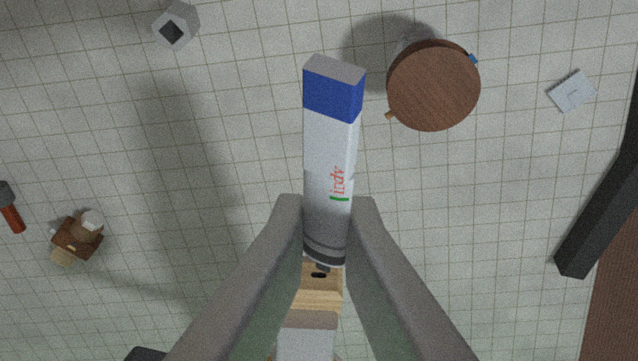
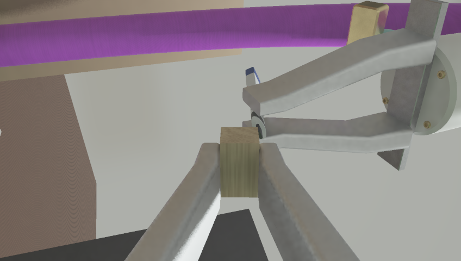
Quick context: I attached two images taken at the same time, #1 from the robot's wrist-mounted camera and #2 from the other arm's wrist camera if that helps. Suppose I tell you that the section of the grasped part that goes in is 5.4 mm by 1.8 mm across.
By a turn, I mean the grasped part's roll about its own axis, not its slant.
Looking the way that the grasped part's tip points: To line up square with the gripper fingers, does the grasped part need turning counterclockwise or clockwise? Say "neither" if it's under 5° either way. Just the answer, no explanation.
counterclockwise
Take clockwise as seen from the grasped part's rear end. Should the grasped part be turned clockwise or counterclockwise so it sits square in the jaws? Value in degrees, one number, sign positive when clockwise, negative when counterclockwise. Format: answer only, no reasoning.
-25
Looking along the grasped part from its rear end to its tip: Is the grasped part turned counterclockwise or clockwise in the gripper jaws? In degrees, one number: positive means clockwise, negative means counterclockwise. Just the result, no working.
25
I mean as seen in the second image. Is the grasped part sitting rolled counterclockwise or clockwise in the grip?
counterclockwise
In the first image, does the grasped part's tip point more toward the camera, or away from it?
away
